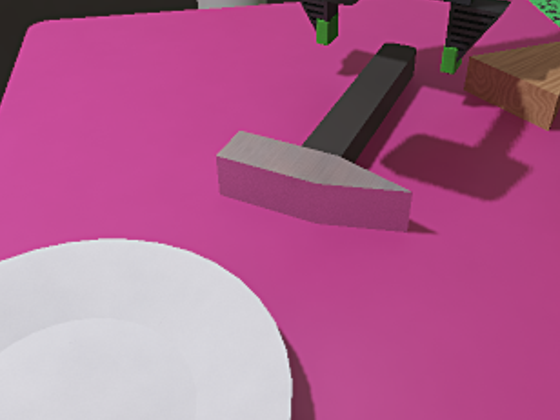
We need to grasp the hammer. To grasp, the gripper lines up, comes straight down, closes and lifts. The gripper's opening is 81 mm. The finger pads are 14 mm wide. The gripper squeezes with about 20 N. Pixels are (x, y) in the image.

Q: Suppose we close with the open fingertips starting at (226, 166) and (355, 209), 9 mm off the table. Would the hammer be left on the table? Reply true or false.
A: true
